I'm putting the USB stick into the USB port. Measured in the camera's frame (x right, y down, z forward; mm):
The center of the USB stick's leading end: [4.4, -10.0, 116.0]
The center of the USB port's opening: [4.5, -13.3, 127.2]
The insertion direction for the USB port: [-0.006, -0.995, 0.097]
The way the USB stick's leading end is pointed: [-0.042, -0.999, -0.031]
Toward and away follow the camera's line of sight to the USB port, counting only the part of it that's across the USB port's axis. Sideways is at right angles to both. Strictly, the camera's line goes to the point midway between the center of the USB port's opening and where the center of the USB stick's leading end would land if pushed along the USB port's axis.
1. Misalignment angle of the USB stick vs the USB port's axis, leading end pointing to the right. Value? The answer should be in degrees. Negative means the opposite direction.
-2

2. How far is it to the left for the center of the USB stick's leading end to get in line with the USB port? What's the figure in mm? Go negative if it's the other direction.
0

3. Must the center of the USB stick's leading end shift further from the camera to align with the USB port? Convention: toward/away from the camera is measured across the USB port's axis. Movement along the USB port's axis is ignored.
Yes

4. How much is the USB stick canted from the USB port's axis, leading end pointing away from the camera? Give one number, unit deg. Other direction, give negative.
-7
